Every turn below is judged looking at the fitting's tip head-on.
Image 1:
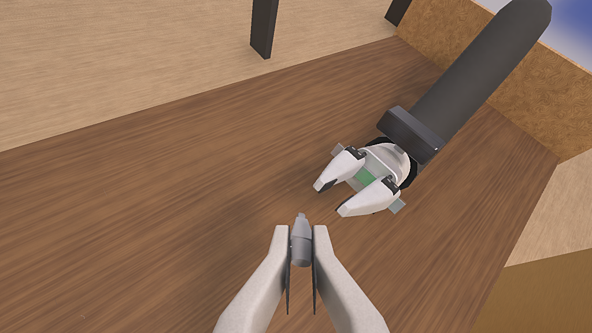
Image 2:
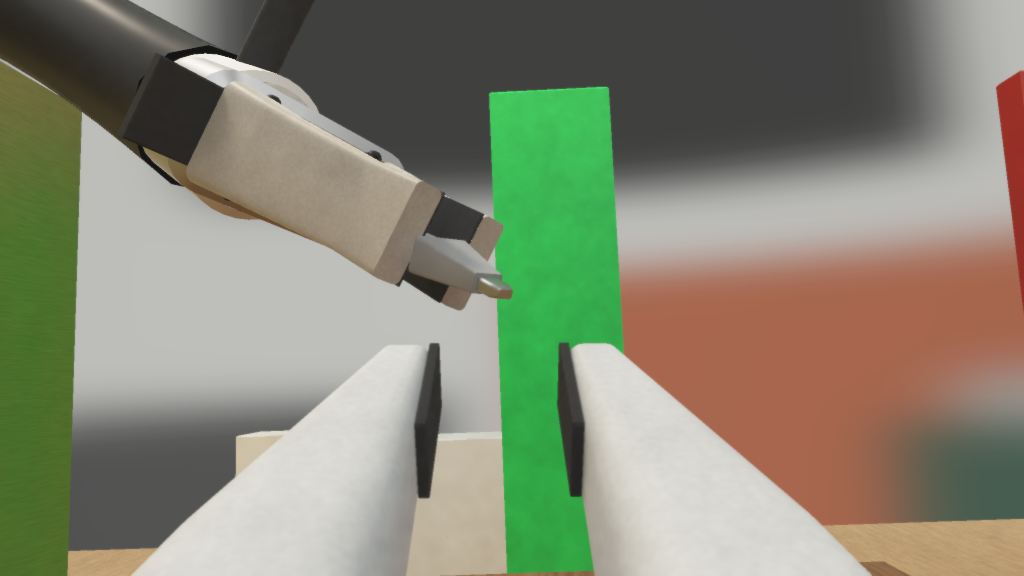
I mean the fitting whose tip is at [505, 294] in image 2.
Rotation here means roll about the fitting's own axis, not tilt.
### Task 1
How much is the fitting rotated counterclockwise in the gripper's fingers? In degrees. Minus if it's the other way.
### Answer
15

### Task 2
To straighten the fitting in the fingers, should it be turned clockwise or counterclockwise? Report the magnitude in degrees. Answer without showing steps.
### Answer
15 degrees clockwise
